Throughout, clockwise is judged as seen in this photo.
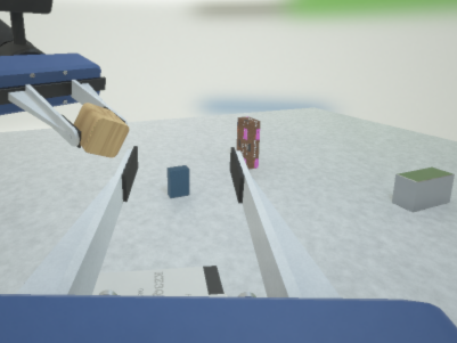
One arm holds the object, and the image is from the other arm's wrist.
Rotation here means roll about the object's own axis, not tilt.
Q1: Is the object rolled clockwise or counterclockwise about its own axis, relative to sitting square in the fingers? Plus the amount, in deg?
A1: Clockwise, 25.4°

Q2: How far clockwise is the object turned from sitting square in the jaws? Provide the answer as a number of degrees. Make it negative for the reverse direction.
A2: 25.4
